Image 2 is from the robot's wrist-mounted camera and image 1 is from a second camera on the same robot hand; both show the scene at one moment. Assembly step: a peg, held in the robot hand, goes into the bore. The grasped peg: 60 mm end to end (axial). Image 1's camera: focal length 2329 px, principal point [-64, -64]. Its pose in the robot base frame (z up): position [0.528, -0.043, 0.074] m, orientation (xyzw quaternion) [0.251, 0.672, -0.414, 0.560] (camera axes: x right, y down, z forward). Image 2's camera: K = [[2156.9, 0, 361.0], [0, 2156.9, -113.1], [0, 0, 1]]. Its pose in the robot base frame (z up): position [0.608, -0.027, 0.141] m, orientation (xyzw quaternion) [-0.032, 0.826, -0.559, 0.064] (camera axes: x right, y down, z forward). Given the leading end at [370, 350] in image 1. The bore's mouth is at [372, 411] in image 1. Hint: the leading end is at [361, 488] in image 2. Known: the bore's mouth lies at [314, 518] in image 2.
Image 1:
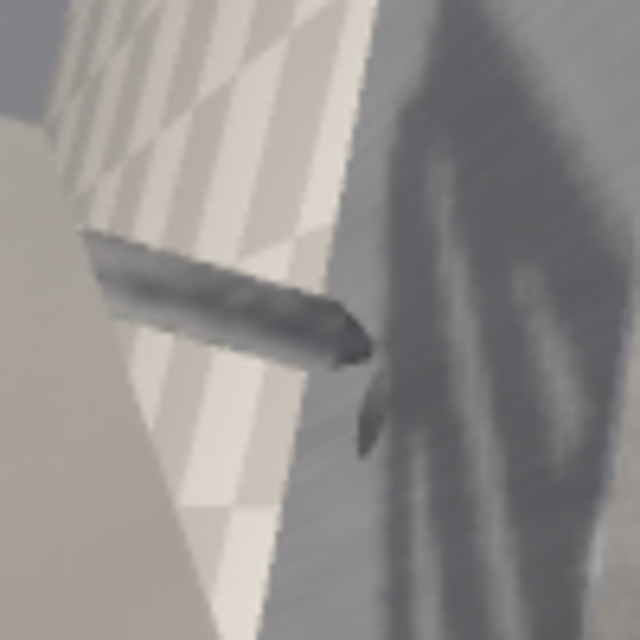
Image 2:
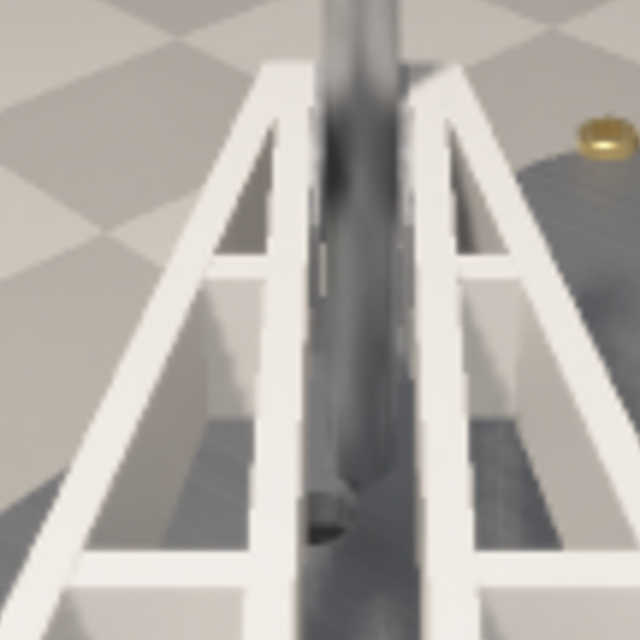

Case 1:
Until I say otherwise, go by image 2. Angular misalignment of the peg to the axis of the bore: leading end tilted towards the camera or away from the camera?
Away
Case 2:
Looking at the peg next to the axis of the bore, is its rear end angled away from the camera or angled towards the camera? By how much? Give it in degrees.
Towards, 6.1 deg
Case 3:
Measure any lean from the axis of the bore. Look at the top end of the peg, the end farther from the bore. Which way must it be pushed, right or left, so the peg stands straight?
Left
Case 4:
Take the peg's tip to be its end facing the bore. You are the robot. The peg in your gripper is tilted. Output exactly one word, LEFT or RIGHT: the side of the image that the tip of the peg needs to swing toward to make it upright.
RIGHT
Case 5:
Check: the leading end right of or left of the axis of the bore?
Right
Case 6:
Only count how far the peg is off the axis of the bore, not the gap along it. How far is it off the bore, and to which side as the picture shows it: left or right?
4 mm to the right
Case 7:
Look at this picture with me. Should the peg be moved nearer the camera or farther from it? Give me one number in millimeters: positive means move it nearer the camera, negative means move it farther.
+1 mm
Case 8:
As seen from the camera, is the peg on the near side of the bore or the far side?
far
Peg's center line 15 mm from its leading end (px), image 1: [173, 293]
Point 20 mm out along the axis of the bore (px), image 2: [293, 306]
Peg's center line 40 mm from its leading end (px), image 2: [361, 70]
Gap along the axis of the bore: 1 mm
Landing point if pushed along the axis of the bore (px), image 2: [362, 503]
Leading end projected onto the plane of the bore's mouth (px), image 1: [390, 355]
